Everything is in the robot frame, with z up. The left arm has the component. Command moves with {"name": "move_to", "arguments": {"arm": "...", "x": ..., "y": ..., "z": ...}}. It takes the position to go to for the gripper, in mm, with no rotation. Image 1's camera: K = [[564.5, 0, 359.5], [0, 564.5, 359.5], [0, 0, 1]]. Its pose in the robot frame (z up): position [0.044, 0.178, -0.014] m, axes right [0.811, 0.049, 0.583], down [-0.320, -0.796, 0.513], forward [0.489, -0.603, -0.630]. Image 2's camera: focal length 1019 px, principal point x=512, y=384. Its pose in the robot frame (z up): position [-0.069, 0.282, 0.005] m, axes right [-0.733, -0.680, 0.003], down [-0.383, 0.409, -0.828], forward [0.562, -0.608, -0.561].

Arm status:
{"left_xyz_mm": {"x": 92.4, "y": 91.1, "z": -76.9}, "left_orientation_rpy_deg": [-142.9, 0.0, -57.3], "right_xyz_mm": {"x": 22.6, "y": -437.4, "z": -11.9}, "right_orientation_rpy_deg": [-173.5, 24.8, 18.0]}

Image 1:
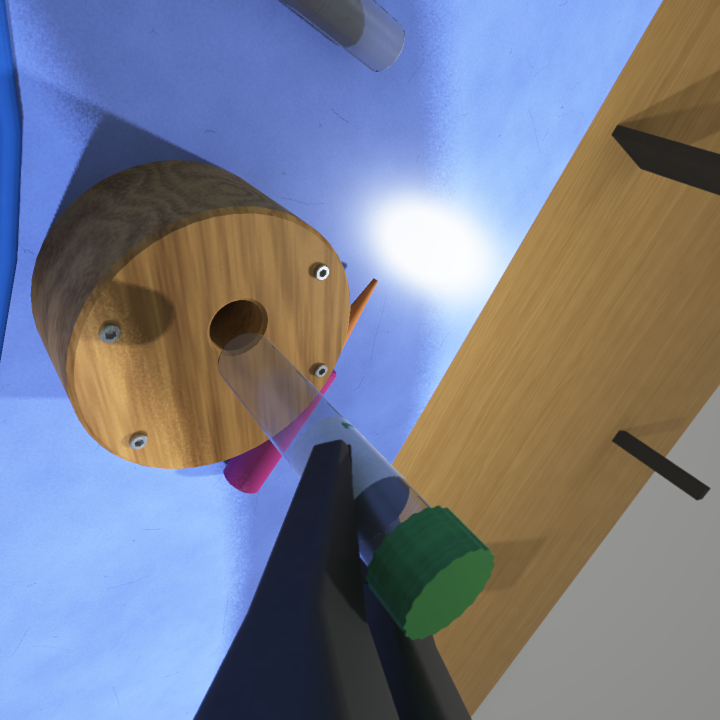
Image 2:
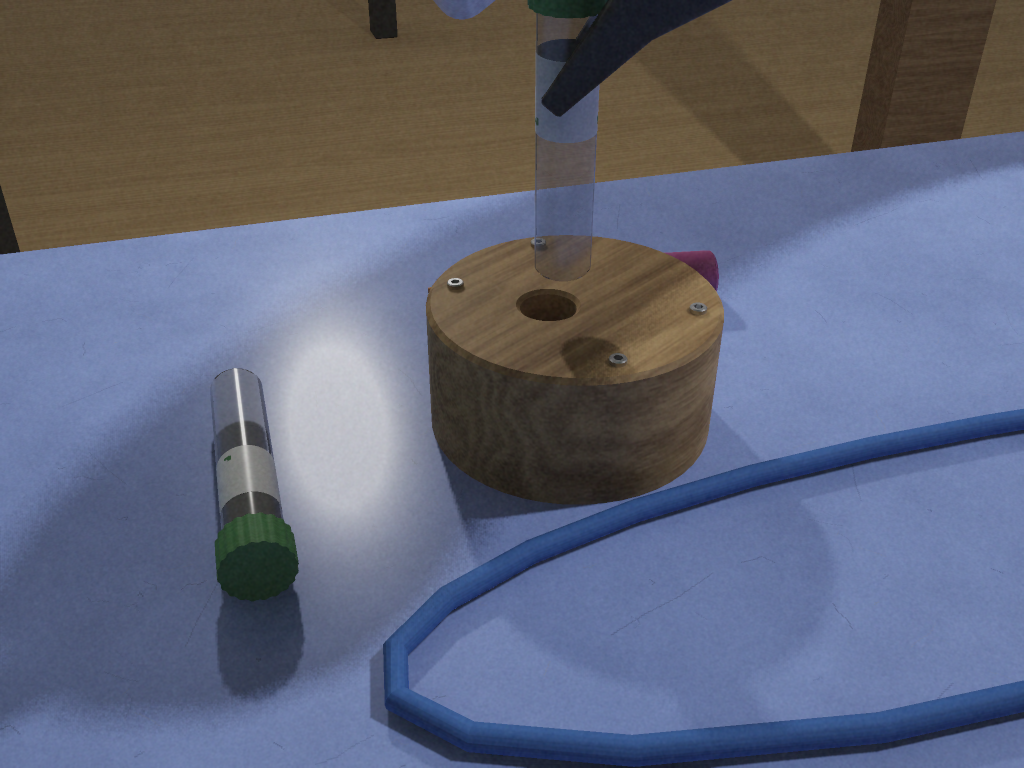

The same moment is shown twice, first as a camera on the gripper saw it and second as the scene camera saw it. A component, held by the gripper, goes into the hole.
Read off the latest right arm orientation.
[-173.5, 24.8, 18.0]

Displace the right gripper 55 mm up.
{"name": "move_to", "arguments": {"arm": "right", "x": 22.6, "y": -437.4, "z": 43.1}}
